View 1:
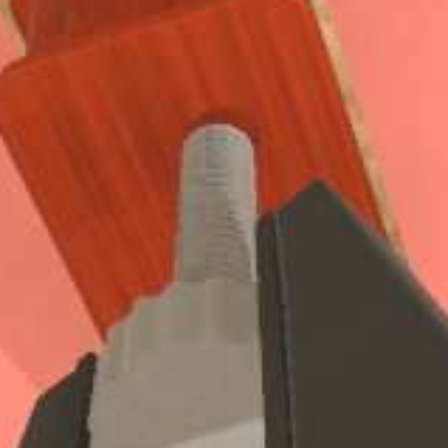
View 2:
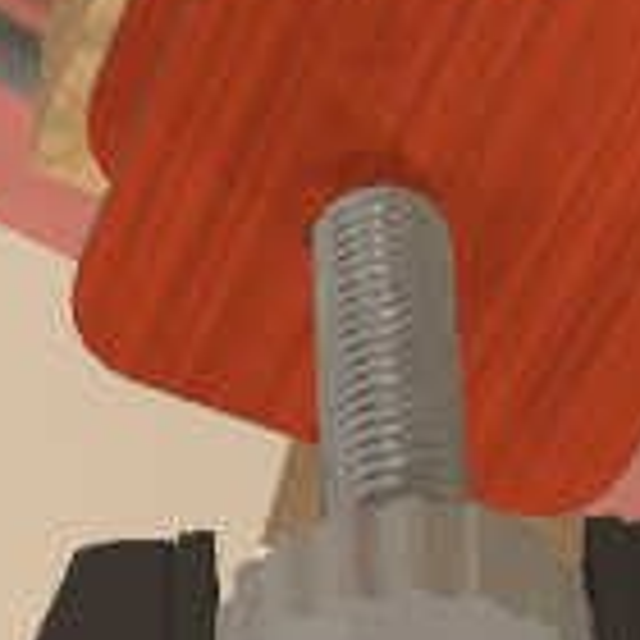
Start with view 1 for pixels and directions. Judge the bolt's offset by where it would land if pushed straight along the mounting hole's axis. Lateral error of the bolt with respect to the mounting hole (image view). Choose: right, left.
Left
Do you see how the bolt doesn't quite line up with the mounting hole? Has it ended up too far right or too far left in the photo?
It's ended up too far left.
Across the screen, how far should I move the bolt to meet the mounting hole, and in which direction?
0.8 mm to the right
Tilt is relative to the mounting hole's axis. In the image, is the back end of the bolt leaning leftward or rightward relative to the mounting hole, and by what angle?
Leftward, 5°
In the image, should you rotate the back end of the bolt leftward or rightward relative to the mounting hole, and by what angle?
Rightward, 5°
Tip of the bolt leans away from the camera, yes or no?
Yes
